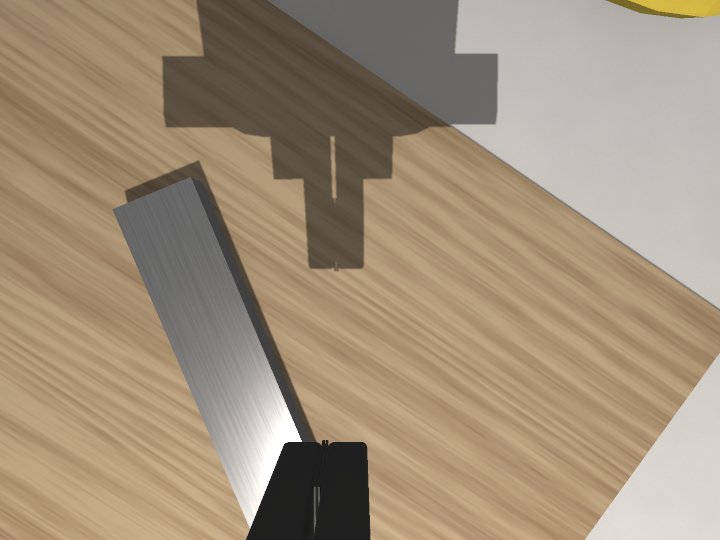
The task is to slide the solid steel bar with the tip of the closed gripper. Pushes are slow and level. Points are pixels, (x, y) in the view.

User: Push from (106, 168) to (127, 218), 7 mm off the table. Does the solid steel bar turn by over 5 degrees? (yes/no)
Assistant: no

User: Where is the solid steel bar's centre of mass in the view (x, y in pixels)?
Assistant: (232, 368)
